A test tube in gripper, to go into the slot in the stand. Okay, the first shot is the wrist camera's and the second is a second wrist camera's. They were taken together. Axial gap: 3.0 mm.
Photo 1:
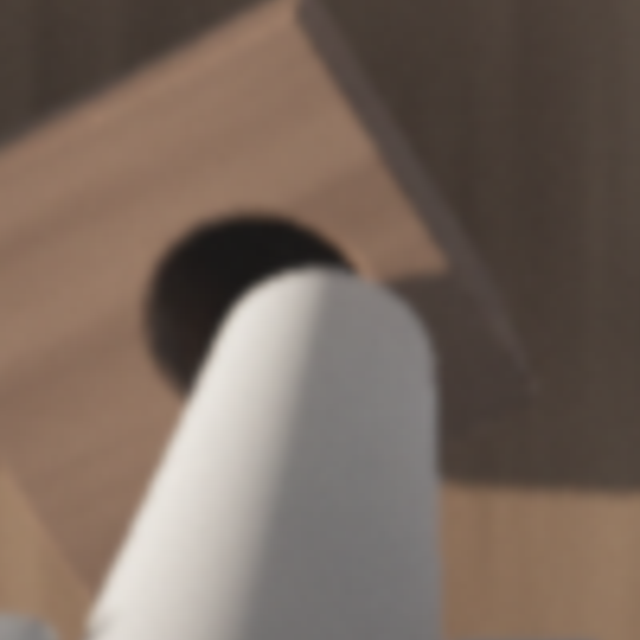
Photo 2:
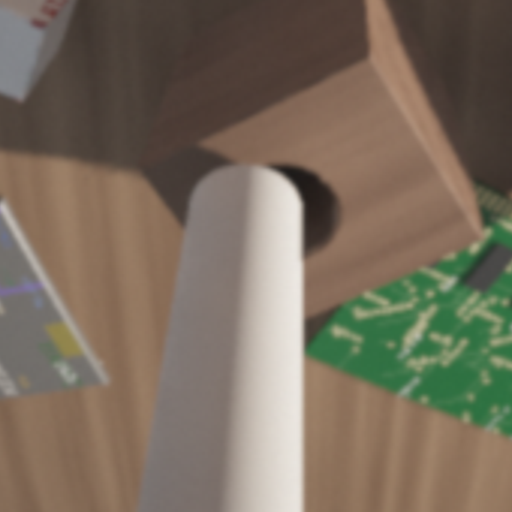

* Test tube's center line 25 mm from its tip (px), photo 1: (308, 456)

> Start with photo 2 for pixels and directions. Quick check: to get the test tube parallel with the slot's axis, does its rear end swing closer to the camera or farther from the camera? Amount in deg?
1° closer
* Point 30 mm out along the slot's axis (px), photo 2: (266, 348)
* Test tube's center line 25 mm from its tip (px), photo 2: (235, 320)
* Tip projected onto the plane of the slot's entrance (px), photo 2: (247, 195)
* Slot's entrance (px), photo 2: (280, 213)
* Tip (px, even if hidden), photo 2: (245, 206)

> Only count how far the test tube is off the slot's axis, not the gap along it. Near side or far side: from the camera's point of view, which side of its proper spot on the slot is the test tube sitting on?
Near side

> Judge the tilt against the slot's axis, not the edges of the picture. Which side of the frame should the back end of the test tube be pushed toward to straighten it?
Left

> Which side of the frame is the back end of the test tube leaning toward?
Right
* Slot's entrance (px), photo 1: (260, 319)

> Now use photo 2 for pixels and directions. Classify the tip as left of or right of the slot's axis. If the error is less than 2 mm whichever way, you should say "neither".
Left

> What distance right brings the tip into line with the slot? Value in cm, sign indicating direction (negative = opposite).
0.5
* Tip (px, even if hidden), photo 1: (325, 367)
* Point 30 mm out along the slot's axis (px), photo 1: (244, 424)
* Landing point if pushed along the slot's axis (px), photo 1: (325, 358)
